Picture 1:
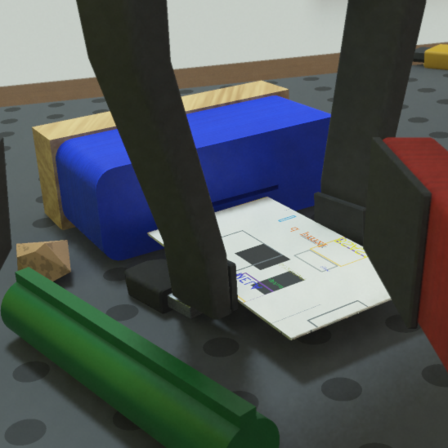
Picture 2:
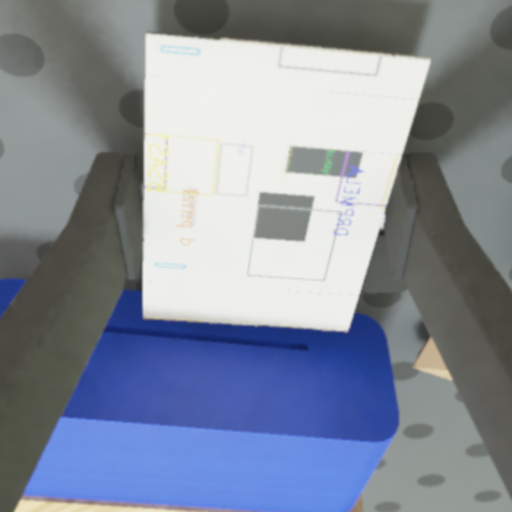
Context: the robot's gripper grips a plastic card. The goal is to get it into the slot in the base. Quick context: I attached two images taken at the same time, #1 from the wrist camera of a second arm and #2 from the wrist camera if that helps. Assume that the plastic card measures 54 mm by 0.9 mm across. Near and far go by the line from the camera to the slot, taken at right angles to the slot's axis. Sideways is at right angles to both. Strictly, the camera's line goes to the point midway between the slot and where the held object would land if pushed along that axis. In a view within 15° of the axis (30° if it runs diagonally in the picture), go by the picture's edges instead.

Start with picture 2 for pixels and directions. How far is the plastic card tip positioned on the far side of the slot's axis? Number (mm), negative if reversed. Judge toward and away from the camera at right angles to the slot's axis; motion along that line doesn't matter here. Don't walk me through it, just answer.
1.6
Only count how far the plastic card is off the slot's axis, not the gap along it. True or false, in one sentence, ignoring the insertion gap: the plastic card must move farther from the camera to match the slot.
False, it must not move farther from the camera.
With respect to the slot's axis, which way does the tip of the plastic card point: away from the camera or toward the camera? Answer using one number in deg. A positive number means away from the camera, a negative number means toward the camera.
-1
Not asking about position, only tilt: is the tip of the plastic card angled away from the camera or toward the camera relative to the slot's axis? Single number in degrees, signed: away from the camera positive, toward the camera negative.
-1
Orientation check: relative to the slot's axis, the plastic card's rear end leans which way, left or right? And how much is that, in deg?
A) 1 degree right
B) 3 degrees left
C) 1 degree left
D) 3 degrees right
B
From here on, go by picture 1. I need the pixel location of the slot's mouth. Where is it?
(220, 202)
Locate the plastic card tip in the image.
(209, 214)
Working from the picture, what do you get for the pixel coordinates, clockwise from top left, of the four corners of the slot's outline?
(158, 216), (277, 184), (277, 189), (158, 221)
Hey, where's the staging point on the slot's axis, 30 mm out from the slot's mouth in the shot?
(261, 227)
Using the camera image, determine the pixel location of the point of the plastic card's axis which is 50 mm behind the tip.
(289, 264)
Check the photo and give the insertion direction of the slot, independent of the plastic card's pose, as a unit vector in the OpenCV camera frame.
[-0.46, -0.31, 0.83]
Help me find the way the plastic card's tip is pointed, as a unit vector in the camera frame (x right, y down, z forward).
[-0.50, -0.32, 0.80]
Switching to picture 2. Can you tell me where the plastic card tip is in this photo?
(246, 323)
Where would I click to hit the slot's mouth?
(207, 338)
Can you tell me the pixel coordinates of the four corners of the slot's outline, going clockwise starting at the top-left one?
(106, 325), (305, 344), (306, 350), (105, 331)
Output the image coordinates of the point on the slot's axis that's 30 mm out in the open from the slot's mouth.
(221, 267)
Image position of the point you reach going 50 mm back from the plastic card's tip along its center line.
(268, 184)
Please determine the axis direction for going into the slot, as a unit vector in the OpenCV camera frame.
[-0.16, 0.78, 0.60]
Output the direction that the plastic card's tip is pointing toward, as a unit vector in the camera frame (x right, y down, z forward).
[-0.11, 0.80, 0.59]
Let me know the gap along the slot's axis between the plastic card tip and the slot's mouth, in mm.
8.1 mm
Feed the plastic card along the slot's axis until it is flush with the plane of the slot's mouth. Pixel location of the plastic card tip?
(241, 341)
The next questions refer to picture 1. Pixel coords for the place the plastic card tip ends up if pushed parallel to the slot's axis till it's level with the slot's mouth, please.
(199, 208)
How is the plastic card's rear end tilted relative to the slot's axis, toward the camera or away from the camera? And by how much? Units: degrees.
away, 3 degrees
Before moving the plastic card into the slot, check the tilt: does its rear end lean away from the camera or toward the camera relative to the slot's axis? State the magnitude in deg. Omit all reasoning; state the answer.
away, 3 degrees
